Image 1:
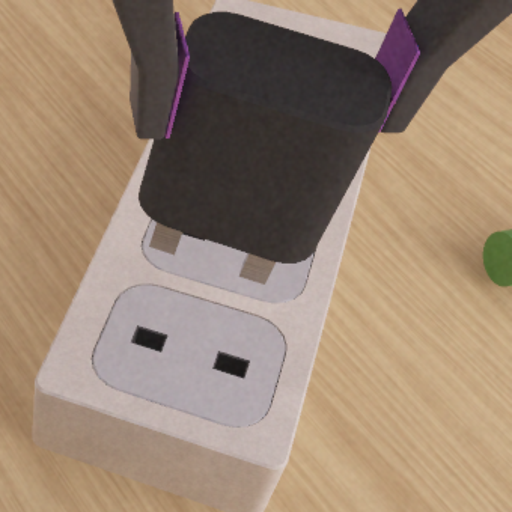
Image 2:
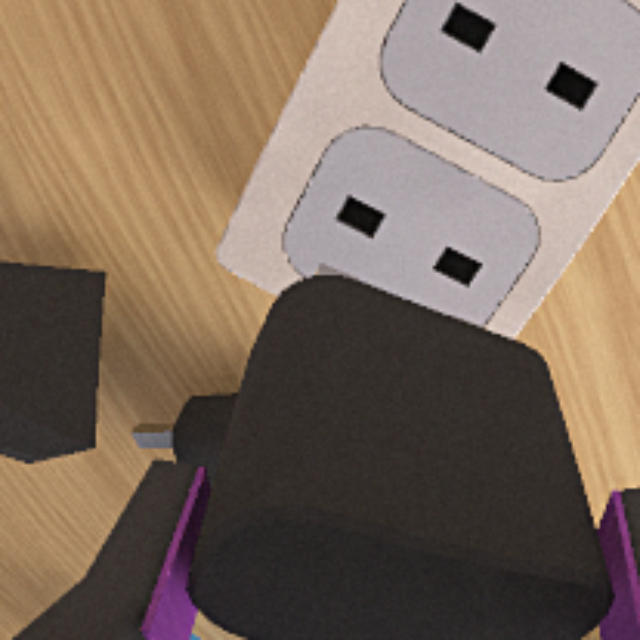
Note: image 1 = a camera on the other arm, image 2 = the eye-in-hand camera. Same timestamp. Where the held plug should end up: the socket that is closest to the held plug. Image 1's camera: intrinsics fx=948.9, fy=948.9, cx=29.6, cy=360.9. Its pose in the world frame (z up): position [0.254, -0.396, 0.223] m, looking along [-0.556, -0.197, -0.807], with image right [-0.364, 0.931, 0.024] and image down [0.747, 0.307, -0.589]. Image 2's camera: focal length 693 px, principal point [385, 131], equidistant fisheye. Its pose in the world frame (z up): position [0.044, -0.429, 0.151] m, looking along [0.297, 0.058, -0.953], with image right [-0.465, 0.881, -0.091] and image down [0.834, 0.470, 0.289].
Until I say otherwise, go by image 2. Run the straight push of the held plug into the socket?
Not yet. Tilt the held plug's rear end 5° to the left, pivoting on its tip. Roll it 3° clockwise, as seen from its rear end. Shift the held plug 4 mm further from the camera. Then slide it straight in.
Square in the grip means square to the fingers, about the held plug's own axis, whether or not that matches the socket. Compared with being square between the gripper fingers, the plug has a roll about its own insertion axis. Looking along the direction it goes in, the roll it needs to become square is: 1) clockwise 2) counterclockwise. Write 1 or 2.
2
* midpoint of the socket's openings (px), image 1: [189, 351]
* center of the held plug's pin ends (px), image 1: [207, 261]
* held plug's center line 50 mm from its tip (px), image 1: [276, 92]
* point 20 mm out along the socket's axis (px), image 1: [203, 302]
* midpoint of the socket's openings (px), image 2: [409, 242]
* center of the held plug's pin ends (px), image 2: [399, 304]
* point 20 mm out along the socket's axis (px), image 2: [402, 292]
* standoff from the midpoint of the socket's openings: 30 mm
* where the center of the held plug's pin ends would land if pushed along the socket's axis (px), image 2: [410, 224]
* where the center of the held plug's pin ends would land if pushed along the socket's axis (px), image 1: [187, 339]
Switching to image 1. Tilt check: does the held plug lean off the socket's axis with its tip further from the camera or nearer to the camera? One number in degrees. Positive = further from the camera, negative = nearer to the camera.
0
